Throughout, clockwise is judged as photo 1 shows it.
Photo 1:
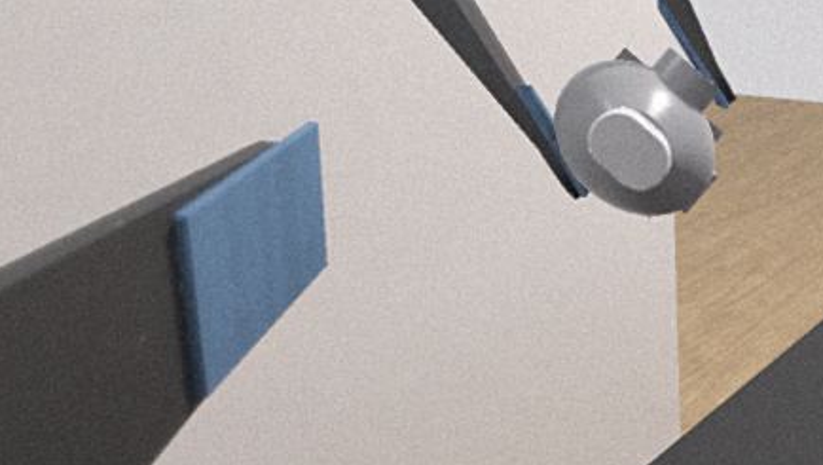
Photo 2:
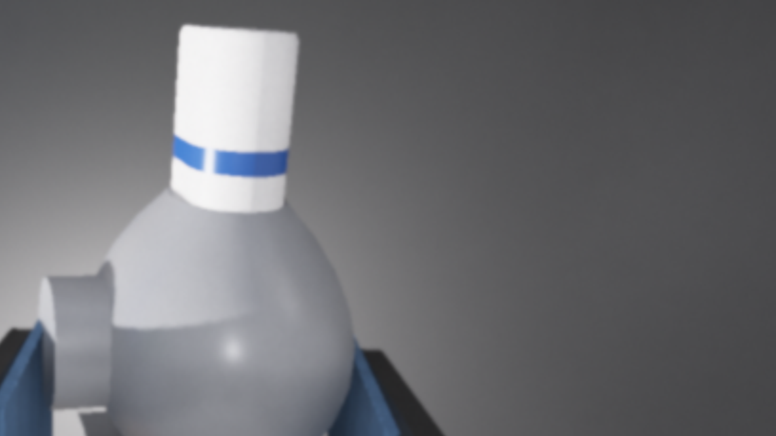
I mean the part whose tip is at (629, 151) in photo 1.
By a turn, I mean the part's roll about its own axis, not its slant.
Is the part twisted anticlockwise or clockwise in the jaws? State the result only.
anticlockwise

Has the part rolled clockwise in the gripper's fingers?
no

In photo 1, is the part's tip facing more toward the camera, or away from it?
toward
